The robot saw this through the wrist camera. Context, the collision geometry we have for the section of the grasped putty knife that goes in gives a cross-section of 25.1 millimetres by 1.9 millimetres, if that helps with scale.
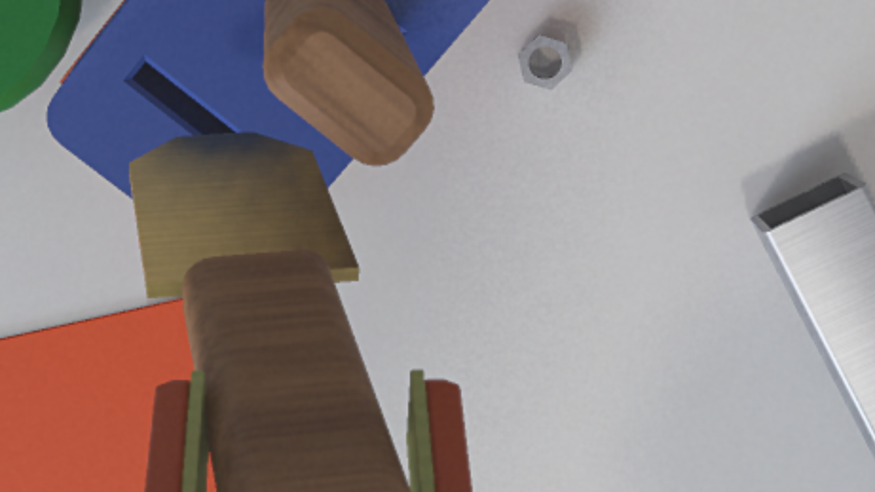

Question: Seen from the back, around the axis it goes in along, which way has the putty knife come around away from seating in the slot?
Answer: Counterclockwise

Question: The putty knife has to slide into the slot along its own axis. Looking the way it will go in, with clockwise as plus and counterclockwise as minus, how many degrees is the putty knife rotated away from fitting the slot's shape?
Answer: -40°

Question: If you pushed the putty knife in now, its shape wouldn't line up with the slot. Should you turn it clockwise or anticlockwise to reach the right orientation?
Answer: Turn it clockwise.

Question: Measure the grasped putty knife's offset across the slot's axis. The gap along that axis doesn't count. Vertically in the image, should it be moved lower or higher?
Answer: Lower

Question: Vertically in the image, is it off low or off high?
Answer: High

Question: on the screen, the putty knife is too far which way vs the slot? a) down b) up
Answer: b

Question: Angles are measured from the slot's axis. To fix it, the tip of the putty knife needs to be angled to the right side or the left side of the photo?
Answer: It needs to be angled to the right side.

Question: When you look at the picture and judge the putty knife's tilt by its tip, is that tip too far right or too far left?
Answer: The tip is too far left.

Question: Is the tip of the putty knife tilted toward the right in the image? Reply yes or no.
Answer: no

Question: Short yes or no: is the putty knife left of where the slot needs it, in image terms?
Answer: No

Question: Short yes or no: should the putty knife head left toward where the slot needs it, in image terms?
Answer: Yes

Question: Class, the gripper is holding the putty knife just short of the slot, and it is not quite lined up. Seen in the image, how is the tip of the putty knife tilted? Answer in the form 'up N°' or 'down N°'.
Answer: up 12°
